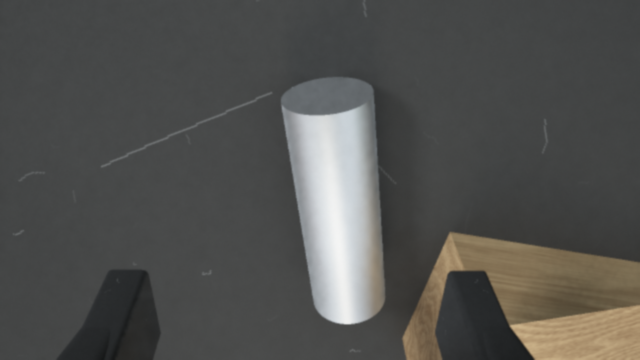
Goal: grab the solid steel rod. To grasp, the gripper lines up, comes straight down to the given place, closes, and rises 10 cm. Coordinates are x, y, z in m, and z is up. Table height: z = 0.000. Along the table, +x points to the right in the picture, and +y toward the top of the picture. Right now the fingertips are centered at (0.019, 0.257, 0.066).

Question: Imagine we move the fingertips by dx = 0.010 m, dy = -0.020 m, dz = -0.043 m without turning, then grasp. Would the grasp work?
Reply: No

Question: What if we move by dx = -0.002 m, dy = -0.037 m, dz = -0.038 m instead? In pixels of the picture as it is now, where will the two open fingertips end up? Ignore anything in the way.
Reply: (203, 296) and (385, 296)

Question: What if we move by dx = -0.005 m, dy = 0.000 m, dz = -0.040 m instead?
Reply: (174, 183) and (383, 184)

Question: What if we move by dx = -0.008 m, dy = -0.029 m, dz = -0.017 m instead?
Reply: (162, 337) and (378, 336)

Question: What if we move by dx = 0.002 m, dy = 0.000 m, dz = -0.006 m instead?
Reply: (174, 279) and (443, 280)

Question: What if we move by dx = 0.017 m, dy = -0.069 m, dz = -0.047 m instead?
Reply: (276, 343) and (431, 343)
